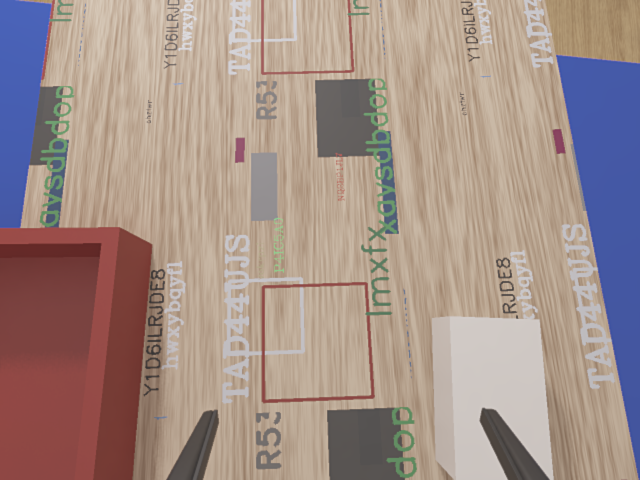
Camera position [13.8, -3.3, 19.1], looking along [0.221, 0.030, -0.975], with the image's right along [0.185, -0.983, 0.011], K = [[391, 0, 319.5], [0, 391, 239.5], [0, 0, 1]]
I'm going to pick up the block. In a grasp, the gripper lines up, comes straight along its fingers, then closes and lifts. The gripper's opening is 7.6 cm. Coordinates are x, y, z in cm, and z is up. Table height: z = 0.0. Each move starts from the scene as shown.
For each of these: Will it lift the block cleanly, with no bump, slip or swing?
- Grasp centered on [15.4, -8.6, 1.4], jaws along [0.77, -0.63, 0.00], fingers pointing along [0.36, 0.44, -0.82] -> No
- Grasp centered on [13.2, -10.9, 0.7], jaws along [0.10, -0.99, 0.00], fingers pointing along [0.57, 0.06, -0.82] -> Yes
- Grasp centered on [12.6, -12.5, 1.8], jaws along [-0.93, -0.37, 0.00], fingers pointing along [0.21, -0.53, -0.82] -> Yes
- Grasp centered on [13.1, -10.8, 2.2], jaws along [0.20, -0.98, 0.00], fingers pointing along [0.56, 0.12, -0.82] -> Yes
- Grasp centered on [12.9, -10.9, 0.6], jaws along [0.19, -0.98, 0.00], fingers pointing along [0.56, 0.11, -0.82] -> Yes
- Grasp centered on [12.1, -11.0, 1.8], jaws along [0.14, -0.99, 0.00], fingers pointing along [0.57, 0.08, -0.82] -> Yes
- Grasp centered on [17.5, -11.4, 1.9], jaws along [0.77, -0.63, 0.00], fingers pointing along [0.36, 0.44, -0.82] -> No
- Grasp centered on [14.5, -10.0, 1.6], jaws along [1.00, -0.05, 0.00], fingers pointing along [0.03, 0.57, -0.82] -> No
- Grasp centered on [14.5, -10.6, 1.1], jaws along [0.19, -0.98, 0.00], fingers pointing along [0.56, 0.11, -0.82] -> Yes
